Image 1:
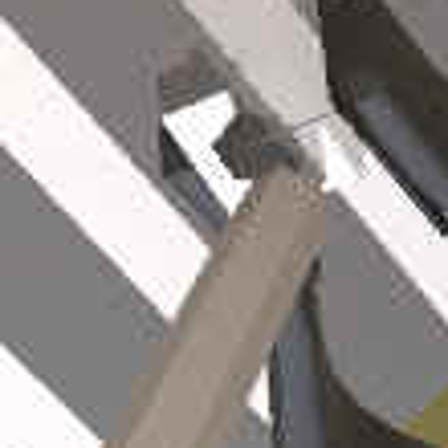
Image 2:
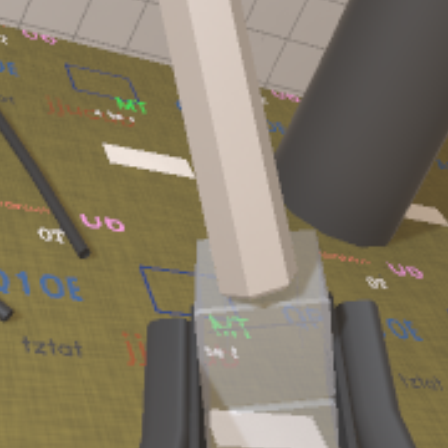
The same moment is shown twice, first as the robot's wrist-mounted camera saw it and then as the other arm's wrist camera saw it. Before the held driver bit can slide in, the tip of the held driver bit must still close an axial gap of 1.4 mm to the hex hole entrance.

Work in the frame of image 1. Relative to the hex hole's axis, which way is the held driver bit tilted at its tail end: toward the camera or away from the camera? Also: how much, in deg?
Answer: Toward, 7°
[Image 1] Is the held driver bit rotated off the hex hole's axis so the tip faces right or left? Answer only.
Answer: Right
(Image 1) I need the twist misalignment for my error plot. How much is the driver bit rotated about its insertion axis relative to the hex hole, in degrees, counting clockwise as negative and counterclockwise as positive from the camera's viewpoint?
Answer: -14°
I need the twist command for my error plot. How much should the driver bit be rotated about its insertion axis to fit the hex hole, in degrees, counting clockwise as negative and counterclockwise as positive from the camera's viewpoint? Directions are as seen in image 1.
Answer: 14°
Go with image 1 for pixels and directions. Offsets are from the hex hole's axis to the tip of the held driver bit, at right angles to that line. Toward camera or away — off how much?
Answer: 5.8 mm away from the camera.
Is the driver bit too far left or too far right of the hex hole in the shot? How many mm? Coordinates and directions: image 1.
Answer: Right, 3.6 mm
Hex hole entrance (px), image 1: (259, 148)
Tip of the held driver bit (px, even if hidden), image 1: (290, 201)
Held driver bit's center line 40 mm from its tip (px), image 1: (172, 432)
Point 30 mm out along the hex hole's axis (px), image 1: (242, 350)
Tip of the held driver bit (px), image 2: (260, 286)
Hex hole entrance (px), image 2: (258, 266)
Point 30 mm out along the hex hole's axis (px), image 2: (240, 34)
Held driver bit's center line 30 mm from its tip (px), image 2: (207, 34)
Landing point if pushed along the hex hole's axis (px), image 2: (261, 297)
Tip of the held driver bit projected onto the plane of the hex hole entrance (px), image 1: (290, 193)
